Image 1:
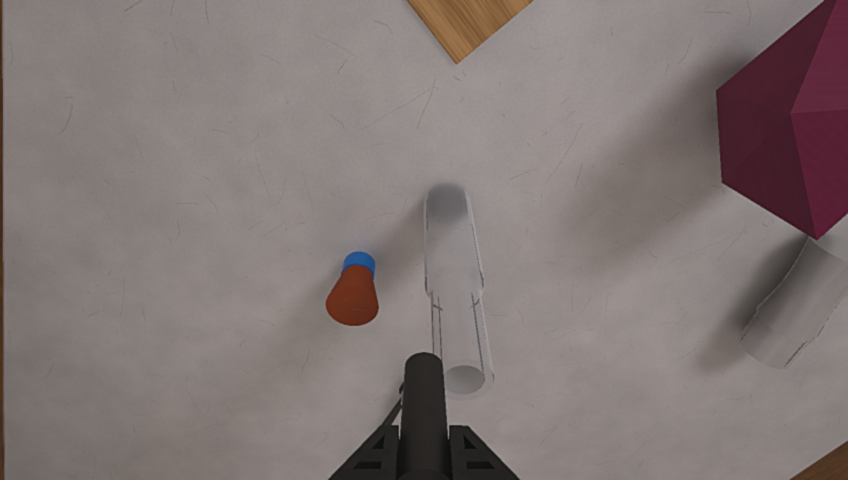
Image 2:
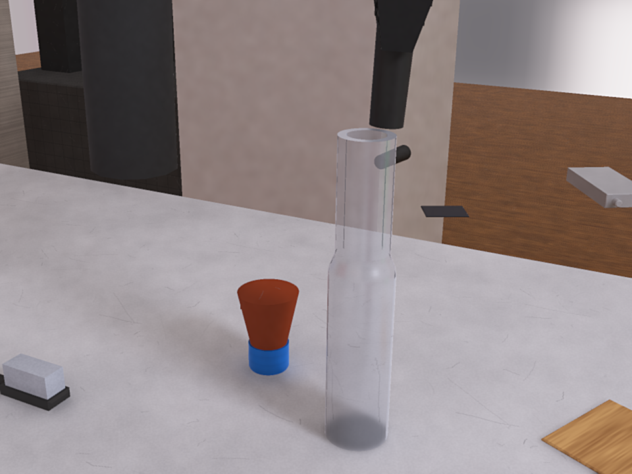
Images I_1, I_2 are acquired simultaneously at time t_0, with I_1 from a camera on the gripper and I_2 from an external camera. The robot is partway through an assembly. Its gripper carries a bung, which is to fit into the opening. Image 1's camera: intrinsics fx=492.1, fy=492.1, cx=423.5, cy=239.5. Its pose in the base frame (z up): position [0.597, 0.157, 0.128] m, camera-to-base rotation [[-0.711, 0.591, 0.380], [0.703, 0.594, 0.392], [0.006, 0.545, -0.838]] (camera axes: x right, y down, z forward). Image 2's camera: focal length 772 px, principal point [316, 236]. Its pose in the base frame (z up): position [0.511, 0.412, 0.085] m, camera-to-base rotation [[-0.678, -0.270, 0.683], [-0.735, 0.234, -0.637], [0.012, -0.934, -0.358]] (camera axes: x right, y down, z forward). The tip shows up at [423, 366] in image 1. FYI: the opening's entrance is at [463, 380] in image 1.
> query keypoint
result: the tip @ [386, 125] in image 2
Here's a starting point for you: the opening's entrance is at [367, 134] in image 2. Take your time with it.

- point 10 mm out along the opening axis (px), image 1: [466, 408]
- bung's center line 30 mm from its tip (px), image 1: [423, 460]
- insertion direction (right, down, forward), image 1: [-0.01, -0.55, 0.84]
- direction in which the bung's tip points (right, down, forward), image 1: [0.00, -0.50, 0.87]
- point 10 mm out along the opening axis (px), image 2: [368, 101]
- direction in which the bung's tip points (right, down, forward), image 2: [-0.07, 0.93, 0.35]
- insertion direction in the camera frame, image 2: [-0.01, 0.93, 0.36]
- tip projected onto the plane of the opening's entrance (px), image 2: [386, 126]
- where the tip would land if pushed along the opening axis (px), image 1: [423, 365]
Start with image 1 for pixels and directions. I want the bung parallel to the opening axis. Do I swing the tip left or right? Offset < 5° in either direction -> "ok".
ok
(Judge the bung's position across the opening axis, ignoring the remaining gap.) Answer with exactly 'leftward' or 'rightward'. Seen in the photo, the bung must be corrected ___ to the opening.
rightward
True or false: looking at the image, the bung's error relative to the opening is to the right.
False
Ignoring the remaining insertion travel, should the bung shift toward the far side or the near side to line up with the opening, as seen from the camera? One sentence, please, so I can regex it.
It should shift toward the far side.
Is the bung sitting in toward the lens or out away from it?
in
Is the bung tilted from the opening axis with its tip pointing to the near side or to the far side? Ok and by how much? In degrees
far side, 3°
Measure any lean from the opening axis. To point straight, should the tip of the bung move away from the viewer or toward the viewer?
toward
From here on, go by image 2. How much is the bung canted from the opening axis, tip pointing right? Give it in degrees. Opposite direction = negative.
-3
